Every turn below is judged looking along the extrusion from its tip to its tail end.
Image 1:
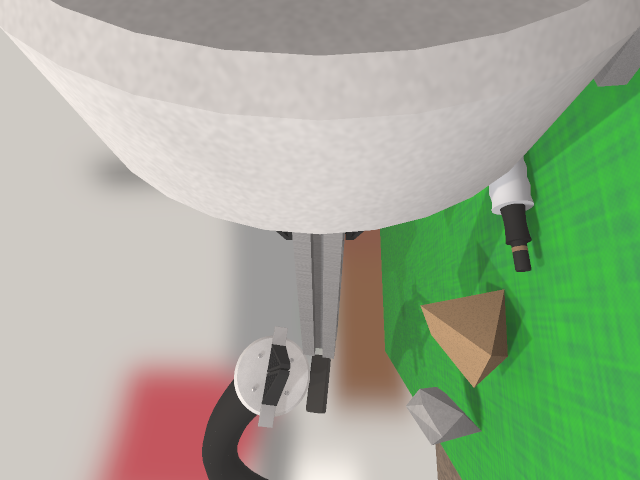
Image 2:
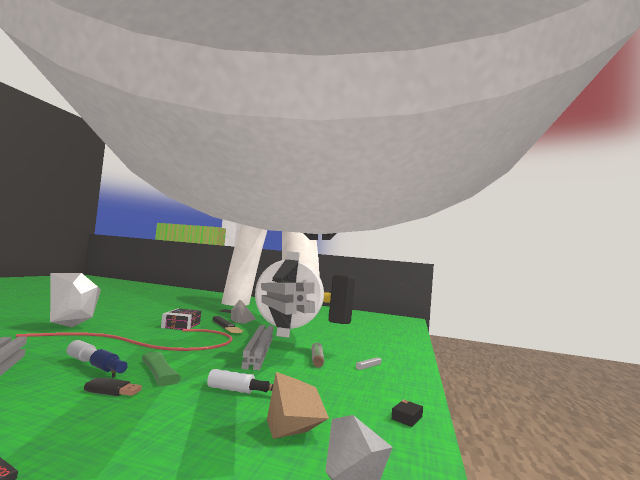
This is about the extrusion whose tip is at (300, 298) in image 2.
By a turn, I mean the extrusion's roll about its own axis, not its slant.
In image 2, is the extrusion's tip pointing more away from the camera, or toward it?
Toward
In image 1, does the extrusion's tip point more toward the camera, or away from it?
Away
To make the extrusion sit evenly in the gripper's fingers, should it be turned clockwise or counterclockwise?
Clockwise
